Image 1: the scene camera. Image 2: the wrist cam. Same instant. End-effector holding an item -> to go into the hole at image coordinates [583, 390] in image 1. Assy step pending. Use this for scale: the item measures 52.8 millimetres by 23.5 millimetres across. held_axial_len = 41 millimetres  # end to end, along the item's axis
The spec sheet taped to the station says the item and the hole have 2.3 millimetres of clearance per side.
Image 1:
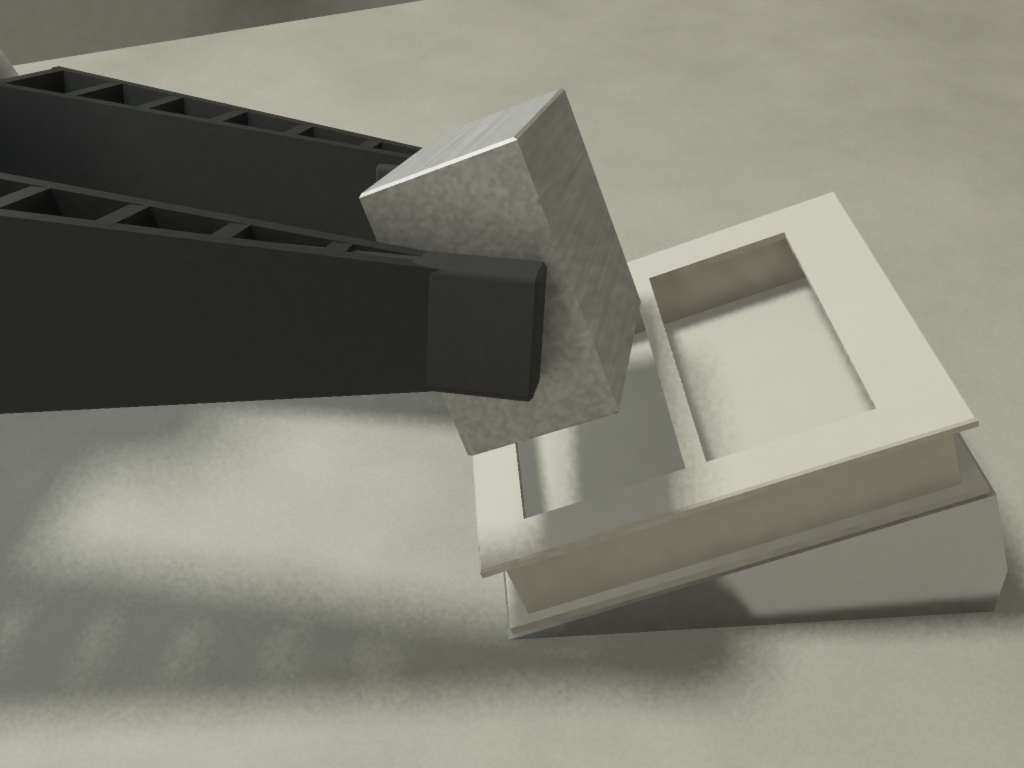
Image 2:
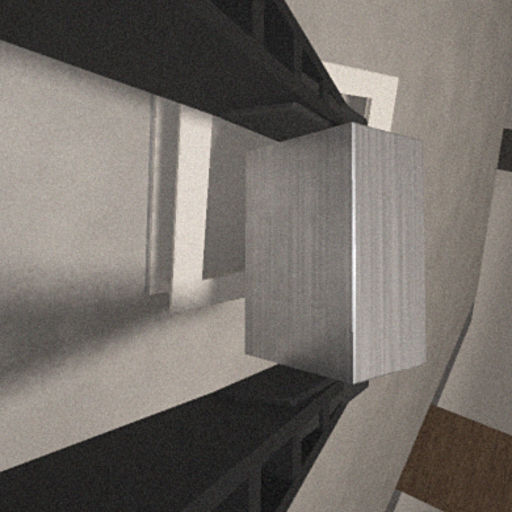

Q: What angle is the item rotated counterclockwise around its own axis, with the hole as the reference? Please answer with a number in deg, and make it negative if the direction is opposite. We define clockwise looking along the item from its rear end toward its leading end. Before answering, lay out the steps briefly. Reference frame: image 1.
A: Across its leading end, its midline runs from (501, 391) to (629, 352)
Matched to the hole, that would run from (500, 394) to (629, 349)
So it's rolled about 7° clockwise
So: -7
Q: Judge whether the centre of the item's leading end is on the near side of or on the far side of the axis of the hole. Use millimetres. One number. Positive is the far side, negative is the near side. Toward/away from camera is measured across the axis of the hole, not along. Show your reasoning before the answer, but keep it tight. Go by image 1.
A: Image 1: leading end at (564, 372), hole at (583, 390)
Image 2: leading end at (281, 251), hole at (252, 181)
Let g be the gap along the axis, d the offset away from image 1's camera, and s the offset to the right in image 1
s ≈ -1.8 mm
In image 1 it looks 3.9 mm out along the axis: 0.8 g + 0.6 d = 3.9
In image 2 it looks 15.1 mm across the axis (down is positive): -0.89 d - 0.45 s = 15.1
Solving: g = 16.9 mm, d = -16.1 mm
So: -16.1
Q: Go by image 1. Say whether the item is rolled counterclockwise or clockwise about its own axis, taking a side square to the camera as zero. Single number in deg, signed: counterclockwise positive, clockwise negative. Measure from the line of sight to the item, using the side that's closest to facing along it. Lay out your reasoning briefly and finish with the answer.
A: Across its leading end, its midline runs from (501, 391) to (629, 352)
Square to the camera, that would run from (500, 397) to (629, 347)
So it's rolled about 14° clockwise
So: -14
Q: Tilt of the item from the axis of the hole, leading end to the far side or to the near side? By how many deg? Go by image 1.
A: Near side, 19°
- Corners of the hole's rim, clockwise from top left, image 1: (502, 328), (632, 283), (685, 468), (523, 519)
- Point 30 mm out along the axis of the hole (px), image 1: (529, 259)
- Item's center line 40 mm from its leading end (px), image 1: (475, 142)
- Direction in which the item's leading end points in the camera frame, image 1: [0.36, 0.89, 0.28]
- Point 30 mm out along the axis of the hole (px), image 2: (318, 208)
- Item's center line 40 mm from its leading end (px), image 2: (388, 250)
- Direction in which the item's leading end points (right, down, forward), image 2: [-0.71, 0.05, 0.70]
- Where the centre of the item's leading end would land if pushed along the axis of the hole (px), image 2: (248, 233)
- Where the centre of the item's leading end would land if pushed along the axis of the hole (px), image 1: (595, 445)
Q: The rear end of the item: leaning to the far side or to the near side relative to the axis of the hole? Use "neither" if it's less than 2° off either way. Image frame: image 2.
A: Near side
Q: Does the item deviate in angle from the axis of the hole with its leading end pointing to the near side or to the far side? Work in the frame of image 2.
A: Far side
